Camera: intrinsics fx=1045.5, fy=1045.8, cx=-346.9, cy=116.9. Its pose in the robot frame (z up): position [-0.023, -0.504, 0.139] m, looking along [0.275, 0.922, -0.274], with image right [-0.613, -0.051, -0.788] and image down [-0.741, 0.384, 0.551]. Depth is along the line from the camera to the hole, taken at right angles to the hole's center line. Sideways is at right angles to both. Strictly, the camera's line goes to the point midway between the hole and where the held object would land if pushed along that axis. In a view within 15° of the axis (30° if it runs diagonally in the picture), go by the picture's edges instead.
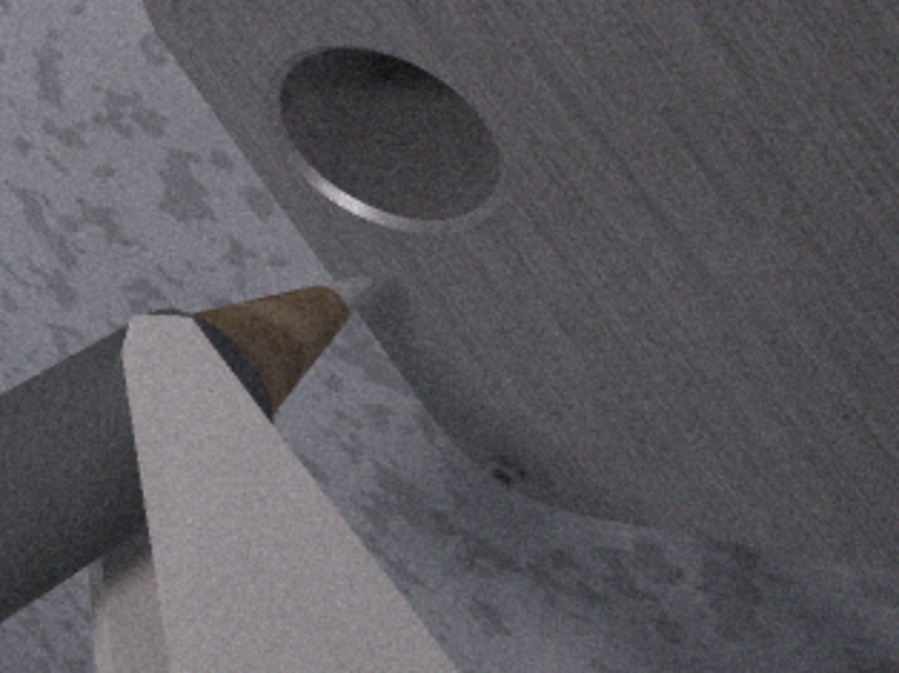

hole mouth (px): (375, 141)
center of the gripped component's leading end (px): (365, 282)
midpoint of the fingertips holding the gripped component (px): (128, 397)
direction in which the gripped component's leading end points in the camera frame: [0.87, -0.32, 0.37]
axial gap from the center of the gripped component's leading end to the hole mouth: 0.0062 m
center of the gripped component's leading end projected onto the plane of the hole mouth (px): (397, 251)
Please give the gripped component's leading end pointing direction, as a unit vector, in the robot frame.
[-0.20, 0.17, -0.96]
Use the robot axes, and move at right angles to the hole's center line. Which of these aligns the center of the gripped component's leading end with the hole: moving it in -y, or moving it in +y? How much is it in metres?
-y, 0.0105 m
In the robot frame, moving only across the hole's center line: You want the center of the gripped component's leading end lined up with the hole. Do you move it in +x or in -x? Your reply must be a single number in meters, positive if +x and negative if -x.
0.0122
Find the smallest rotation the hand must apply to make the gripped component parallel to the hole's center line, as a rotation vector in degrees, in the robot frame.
[-10, -12, 0]
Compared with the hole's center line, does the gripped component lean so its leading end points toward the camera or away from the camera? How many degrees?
away, 12.5°
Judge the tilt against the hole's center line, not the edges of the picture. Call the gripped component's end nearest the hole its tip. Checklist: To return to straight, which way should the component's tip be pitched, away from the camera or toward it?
The tip should be pitched 12.5° toward the camera.
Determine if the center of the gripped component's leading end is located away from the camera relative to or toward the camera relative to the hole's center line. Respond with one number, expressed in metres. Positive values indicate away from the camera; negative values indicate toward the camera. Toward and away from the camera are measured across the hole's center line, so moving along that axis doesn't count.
0.0130
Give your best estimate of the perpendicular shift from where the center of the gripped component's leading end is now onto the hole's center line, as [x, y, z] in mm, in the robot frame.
[12.2, -10.5, 0.0]
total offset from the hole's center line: 0.0161 m
